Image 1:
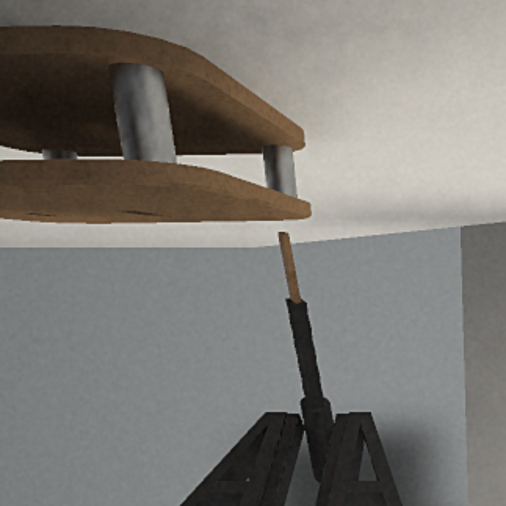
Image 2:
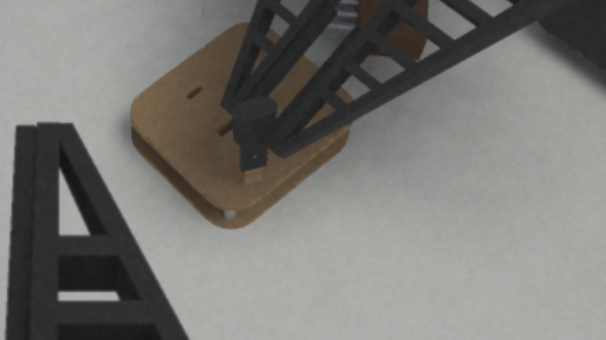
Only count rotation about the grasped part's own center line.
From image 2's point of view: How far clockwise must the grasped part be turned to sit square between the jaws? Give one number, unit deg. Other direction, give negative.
-28

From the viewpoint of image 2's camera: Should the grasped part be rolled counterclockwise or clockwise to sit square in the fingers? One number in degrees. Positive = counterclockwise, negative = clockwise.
28

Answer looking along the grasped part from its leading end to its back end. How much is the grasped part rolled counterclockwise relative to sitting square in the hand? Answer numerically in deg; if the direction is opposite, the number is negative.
28
